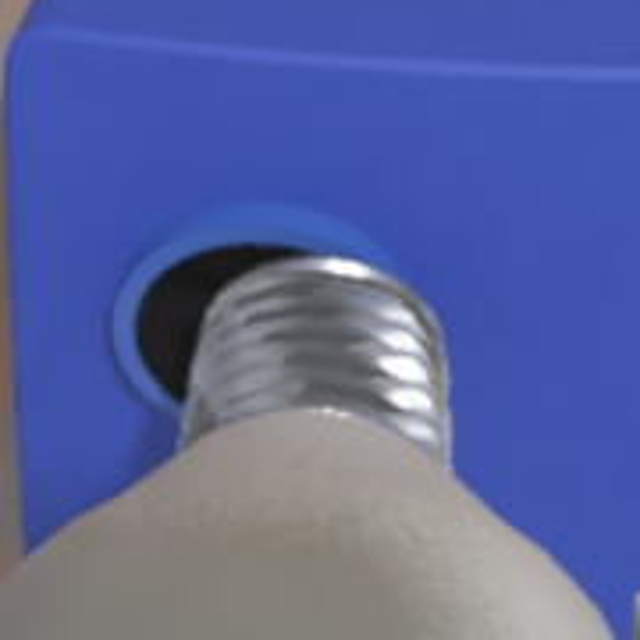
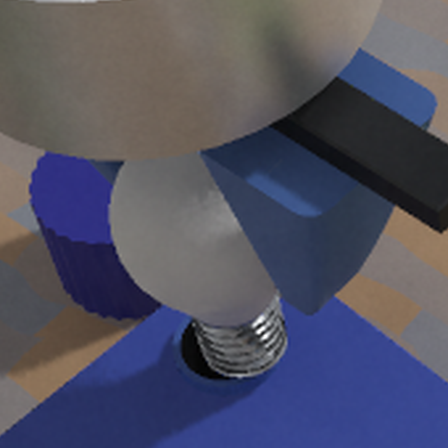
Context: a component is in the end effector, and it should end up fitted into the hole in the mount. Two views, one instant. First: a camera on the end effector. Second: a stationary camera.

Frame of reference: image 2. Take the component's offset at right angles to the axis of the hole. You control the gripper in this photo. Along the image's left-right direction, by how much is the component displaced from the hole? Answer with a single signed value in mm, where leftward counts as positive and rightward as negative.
-3 mm
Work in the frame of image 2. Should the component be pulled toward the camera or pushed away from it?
pushed
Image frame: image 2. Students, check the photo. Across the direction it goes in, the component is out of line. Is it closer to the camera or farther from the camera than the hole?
Closer
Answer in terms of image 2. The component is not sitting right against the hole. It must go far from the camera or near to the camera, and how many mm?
Far from the camera, by 3 mm.
